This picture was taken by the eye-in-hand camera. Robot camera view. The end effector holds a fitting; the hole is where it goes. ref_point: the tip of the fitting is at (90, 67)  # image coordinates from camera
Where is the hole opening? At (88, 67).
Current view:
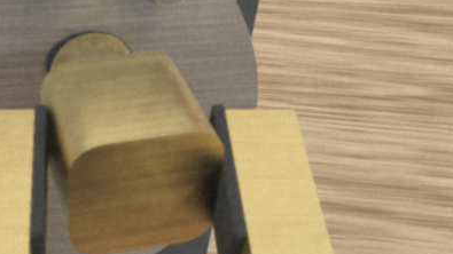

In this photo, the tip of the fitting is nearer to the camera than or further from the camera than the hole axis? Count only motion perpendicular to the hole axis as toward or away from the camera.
Nearer
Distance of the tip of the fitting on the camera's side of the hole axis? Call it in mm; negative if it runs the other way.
1.2
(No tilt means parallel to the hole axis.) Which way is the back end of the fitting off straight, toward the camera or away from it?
Toward the camera, by 7°.
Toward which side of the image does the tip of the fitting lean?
Left
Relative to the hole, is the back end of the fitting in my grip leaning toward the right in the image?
Yes
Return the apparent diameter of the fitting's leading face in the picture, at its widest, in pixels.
79 px
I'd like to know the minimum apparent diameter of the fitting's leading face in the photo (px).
64 px
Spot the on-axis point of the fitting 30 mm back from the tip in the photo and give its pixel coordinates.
(133, 167)
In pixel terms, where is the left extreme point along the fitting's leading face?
(52, 76)
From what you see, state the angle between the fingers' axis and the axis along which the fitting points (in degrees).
17°
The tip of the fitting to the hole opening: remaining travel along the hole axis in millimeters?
1.5 mm
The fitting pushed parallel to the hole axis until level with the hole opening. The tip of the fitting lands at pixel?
(90, 62)
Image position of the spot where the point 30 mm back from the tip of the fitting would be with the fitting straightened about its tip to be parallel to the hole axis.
(110, 187)
